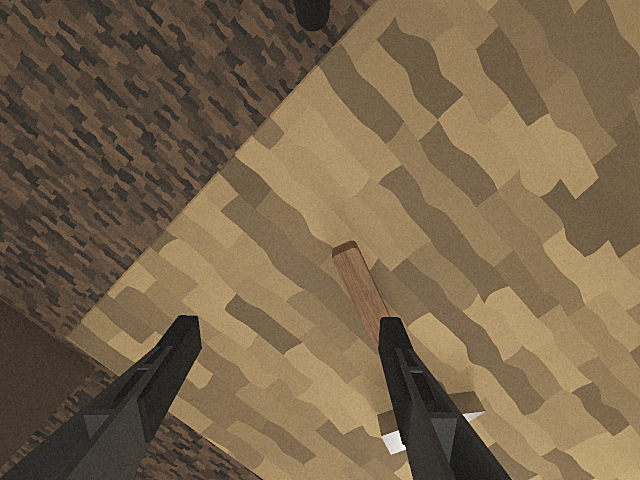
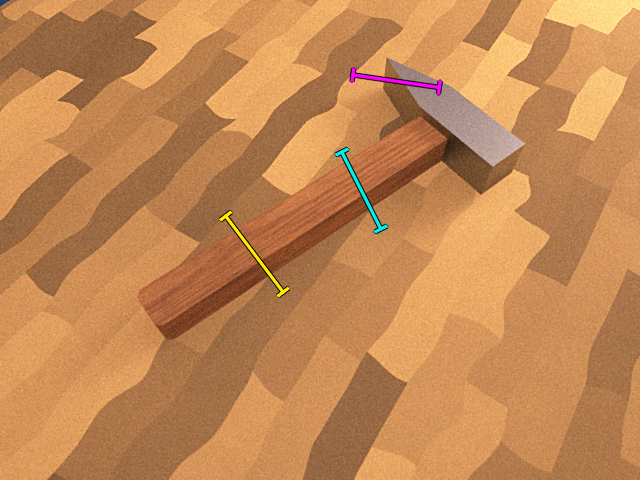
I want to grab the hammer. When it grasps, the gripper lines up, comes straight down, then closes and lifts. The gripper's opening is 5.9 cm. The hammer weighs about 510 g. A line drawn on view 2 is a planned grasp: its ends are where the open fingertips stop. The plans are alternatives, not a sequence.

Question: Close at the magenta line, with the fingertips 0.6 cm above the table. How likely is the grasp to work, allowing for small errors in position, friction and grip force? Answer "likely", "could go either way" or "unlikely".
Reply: unlikely

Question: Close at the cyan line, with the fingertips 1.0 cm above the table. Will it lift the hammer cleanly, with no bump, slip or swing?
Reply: No.
